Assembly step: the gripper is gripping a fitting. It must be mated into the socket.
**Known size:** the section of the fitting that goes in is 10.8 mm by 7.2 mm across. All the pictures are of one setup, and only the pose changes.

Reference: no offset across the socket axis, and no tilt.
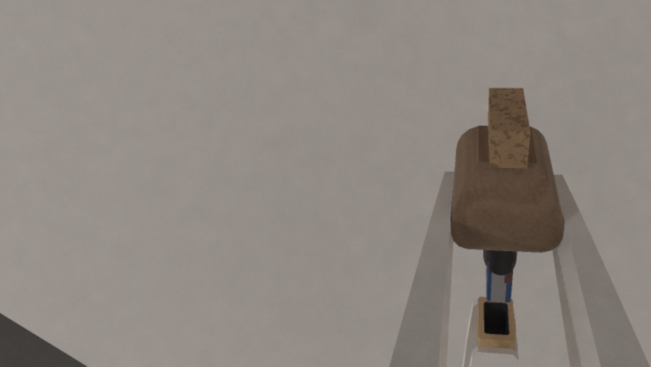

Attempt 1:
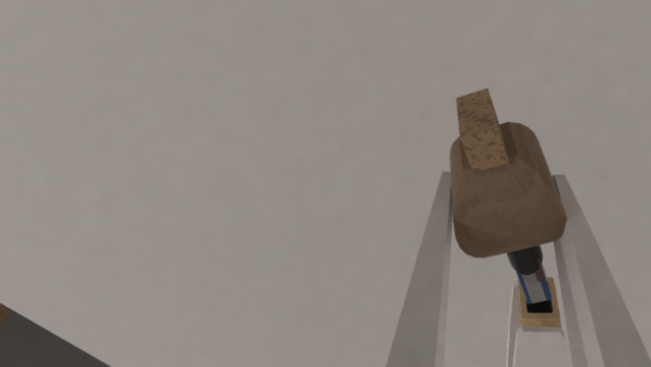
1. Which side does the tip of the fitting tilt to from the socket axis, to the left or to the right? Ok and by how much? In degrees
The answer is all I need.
Right, 12°
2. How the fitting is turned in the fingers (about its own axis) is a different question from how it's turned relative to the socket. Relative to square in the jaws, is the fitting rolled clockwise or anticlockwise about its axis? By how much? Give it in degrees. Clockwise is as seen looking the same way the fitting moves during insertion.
Anticlockwise, 5°
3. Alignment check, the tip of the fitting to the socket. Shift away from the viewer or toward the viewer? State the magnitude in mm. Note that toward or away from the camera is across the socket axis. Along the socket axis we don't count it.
Away, 4.6 mm
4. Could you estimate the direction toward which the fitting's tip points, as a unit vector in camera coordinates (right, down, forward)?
[0.34, 0.82, 0.45]
